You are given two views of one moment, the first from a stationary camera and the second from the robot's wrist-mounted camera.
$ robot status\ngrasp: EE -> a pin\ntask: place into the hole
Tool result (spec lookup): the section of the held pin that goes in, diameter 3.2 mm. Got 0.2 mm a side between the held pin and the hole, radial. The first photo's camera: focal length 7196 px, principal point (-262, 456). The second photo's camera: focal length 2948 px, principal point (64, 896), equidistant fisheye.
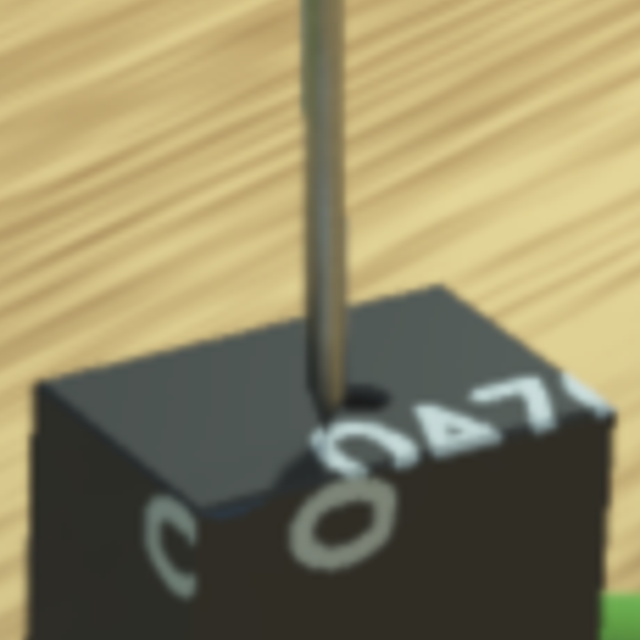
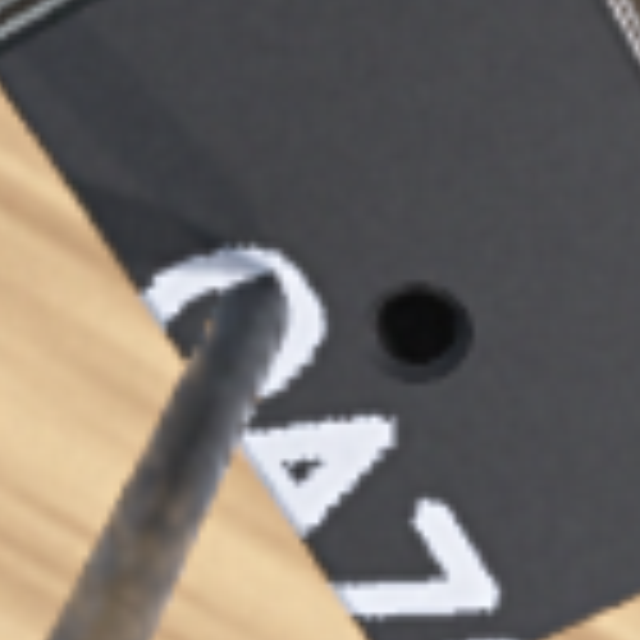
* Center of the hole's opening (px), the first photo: (360, 398)
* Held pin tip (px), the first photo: (327, 433)
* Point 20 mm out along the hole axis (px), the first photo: (372, 159)
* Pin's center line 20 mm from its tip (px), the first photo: (324, 209)
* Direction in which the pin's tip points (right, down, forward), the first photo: [0.06, 0.82, 0.57]
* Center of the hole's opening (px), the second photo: (416, 333)
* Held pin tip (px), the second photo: (273, 275)
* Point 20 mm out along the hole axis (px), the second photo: (418, 554)
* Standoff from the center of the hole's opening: 0.2 mm
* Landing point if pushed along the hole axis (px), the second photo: (273, 273)
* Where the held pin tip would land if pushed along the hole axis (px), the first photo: (326, 435)

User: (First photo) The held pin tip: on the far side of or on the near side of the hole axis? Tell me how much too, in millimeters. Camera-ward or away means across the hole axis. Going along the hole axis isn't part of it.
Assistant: 6.4 mm to the near side

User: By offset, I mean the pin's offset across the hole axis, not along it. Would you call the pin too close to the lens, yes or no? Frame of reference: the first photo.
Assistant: Yes

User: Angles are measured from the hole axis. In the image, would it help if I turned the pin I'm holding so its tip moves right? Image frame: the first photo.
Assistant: No

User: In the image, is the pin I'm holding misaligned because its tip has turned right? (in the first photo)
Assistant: Yes

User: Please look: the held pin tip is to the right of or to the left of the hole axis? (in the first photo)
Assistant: Left

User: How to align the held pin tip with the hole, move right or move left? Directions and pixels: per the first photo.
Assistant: Right

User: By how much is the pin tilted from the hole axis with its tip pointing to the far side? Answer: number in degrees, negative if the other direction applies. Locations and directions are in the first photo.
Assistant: 7
